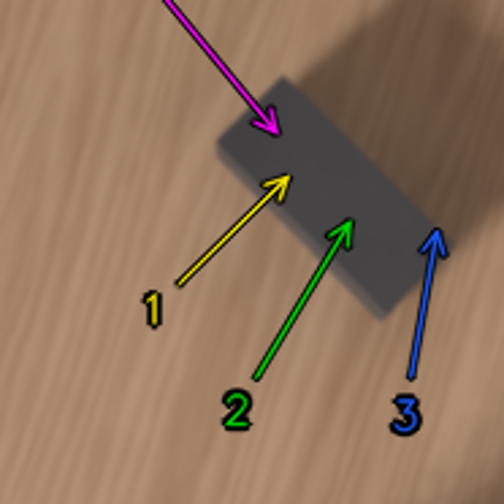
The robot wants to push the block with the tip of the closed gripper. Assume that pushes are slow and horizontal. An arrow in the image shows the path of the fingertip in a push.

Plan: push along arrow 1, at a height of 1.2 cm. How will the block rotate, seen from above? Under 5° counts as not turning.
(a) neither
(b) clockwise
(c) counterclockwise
b
